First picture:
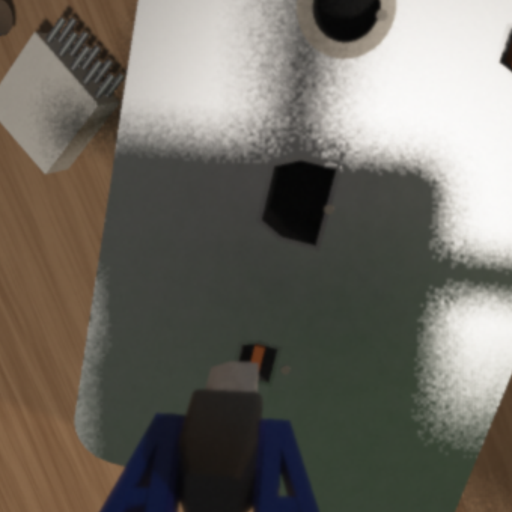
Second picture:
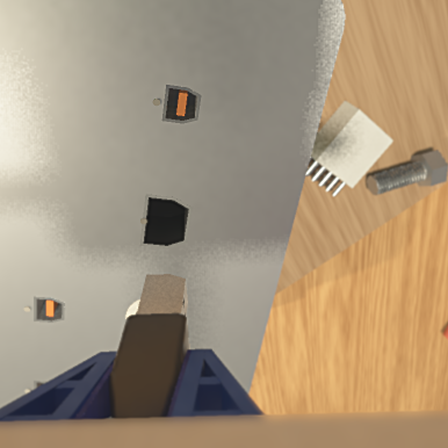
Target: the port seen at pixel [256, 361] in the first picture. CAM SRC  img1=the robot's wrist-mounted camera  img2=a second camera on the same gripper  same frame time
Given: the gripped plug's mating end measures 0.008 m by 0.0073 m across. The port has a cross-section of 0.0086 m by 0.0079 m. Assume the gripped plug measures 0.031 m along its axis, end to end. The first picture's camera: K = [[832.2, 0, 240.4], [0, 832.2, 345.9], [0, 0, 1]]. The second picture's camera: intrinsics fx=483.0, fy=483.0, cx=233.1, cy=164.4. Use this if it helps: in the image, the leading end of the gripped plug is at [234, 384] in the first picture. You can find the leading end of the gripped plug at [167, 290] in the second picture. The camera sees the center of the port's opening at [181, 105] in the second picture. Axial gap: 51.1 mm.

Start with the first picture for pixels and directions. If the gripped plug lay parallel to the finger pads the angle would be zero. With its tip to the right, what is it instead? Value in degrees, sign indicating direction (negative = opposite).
0
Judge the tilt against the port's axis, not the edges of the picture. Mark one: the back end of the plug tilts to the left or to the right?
right
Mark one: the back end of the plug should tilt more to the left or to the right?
left
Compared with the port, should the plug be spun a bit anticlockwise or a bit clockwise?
clockwise
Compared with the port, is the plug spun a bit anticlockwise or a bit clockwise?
anticlockwise
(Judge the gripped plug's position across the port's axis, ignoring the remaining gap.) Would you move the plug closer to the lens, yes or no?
No
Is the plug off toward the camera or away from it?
toward
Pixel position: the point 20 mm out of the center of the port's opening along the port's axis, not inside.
[242, 403]
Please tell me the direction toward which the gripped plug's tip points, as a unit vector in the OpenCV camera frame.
[0.08, -0.42, 0.91]
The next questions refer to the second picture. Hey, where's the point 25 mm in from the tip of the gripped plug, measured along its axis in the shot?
[147, 403]
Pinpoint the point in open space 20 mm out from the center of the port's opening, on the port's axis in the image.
[180, 132]
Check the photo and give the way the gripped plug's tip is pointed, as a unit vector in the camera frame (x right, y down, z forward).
[0.00, -0.42, 0.91]
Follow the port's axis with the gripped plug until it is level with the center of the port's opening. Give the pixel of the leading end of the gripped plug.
[176, 172]
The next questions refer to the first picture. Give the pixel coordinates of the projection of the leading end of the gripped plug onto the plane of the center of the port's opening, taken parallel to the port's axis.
[273, 277]
